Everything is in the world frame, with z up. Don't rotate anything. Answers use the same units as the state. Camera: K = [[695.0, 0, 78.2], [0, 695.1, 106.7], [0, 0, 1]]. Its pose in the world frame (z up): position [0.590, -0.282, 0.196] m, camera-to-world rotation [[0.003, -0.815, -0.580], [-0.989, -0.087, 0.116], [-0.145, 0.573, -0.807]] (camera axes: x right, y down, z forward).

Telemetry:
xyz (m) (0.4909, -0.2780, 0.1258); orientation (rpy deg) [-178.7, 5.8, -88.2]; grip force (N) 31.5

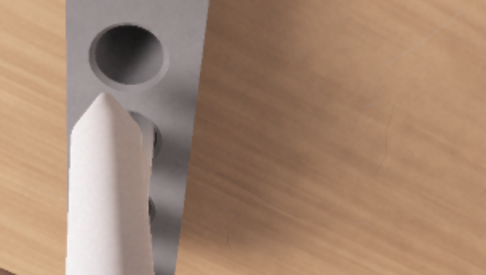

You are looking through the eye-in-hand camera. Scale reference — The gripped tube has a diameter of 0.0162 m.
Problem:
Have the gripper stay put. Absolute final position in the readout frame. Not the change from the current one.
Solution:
(0.4909, -0.2780, 0.1258)

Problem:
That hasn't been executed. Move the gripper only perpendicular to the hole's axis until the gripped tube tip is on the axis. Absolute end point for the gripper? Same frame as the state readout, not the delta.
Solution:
(0.4950, -0.2823, 0.1258)
